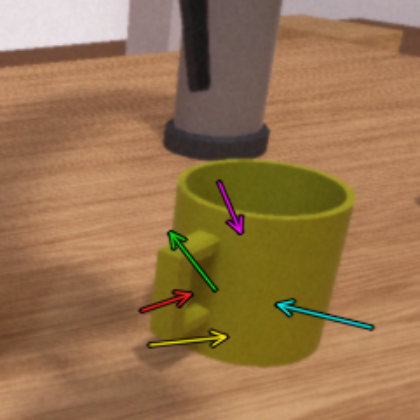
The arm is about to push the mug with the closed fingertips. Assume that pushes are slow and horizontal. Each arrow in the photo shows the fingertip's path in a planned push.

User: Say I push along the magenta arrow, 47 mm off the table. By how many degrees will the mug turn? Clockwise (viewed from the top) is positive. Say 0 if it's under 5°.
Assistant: 0
